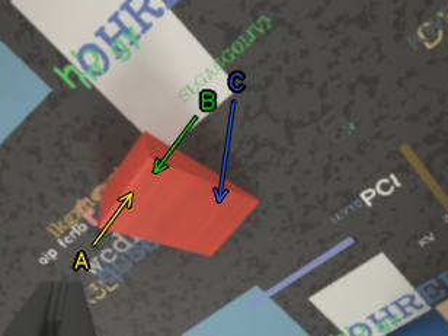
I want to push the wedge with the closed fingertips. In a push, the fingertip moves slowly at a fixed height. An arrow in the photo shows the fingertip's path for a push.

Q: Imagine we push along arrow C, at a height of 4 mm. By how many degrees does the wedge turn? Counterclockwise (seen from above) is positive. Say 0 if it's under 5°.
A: -31
